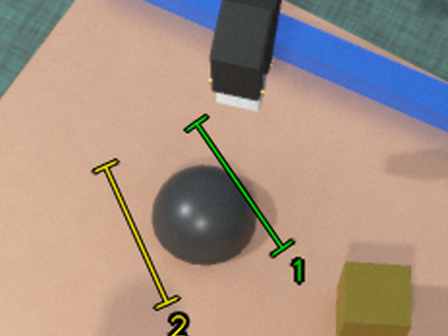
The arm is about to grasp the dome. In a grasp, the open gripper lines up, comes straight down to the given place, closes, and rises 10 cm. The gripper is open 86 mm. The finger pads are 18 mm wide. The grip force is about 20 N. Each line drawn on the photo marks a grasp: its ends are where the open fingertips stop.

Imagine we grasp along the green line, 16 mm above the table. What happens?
It slips out of the fingers as they lift.
